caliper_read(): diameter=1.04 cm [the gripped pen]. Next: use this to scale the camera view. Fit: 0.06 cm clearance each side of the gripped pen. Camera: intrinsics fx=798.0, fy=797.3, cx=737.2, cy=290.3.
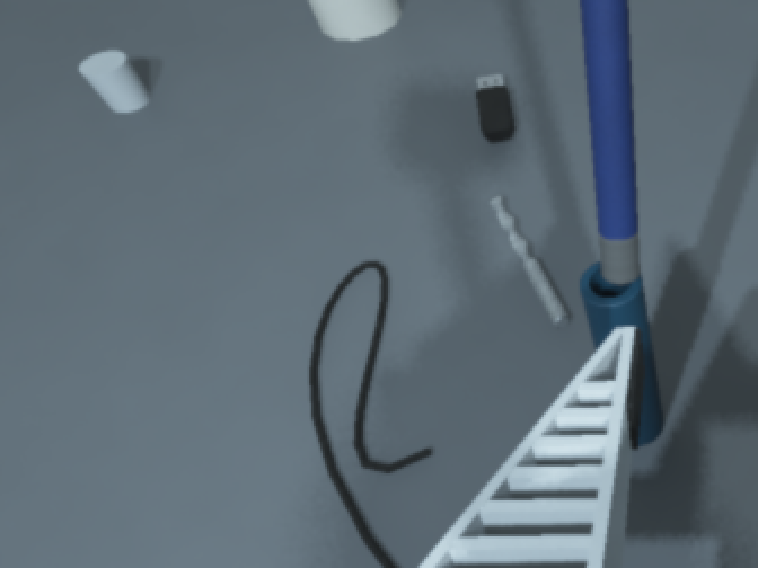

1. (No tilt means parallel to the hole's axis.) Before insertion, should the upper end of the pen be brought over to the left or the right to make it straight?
left
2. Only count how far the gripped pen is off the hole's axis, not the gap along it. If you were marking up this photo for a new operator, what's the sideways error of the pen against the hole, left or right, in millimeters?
Right, 3.1 mm
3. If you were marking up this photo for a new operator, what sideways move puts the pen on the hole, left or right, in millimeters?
Left, 3.1 mm
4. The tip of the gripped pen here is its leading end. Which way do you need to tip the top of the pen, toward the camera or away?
toward
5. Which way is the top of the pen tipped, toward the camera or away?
away
